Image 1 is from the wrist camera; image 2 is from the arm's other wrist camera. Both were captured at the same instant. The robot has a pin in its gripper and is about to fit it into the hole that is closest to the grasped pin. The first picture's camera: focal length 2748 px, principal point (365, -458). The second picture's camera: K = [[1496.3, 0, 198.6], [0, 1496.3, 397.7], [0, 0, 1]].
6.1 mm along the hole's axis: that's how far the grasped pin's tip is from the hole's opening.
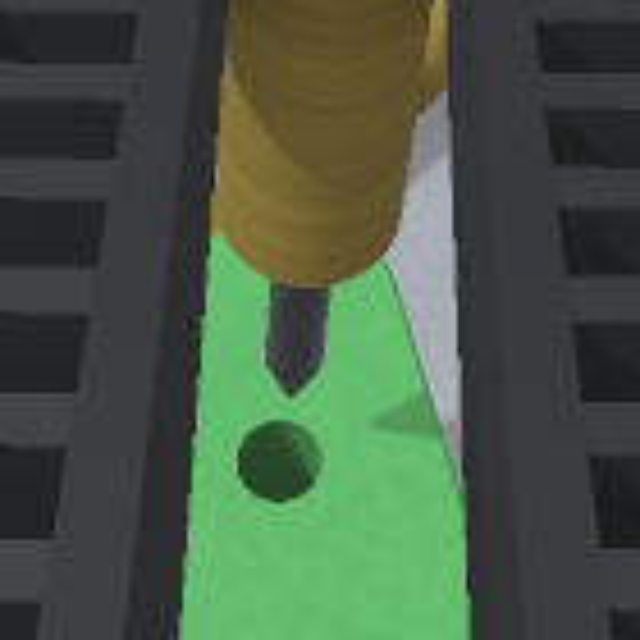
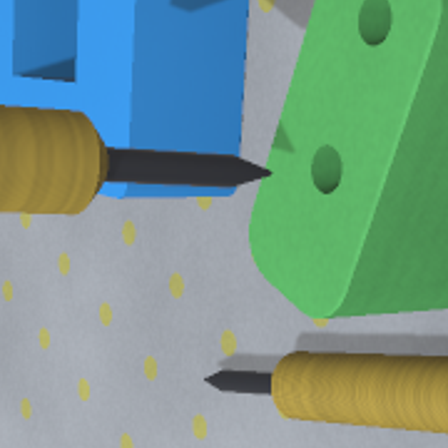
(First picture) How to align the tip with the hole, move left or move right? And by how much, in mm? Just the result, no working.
left, 0.6 mm
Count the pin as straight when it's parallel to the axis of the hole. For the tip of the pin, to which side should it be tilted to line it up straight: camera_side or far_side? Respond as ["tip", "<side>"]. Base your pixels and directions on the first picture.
["tip", "camera_side"]
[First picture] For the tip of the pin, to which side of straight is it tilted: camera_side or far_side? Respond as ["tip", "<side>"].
["tip", "far_side"]
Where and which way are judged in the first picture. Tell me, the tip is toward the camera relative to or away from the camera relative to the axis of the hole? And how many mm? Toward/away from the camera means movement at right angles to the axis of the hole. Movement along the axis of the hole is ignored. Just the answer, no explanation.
away, 1.0 mm
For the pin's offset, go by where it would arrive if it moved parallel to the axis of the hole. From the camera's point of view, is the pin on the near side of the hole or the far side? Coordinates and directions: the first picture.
The far side.
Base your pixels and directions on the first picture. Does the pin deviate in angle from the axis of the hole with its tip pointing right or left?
left
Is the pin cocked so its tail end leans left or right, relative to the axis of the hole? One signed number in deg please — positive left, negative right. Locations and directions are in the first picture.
-2
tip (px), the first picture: (290, 394)
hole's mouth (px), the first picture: (279, 461)
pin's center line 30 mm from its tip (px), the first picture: (317, 114)
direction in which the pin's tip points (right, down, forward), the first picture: [-0.06, 0.67, 0.74]
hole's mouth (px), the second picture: (326, 169)
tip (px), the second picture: (270, 173)
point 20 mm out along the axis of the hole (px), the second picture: (156, 170)
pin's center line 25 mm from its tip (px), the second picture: (42, 161)
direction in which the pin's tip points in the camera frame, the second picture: [0.83, -0.04, 0.56]
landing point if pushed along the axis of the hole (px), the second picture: (319, 172)
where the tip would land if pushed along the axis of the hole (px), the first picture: (290, 444)
